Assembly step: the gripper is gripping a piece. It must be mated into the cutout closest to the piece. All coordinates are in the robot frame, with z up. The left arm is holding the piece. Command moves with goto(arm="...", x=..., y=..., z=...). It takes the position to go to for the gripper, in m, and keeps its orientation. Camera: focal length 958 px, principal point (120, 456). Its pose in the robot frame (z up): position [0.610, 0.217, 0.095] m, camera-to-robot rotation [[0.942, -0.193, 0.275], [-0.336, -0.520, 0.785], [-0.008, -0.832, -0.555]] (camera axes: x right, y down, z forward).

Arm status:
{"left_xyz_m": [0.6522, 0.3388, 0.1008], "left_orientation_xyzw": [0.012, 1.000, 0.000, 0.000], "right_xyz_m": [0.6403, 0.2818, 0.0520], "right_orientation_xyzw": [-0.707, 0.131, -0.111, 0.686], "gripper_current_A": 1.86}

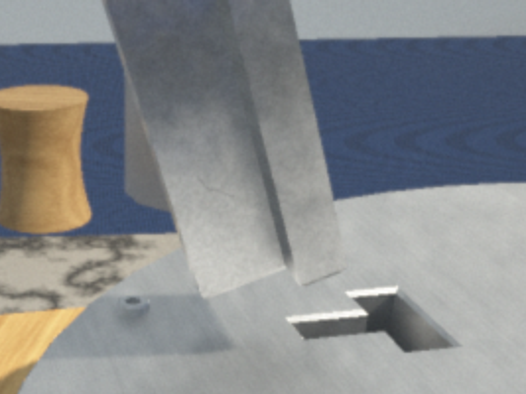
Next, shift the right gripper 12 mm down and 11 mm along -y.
goto(arm="right", x=0.6403, y=0.2708, z=0.0400)

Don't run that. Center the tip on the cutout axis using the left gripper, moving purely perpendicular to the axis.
goto(arm="left", x=0.6673, y=0.3339, z=0.1008)
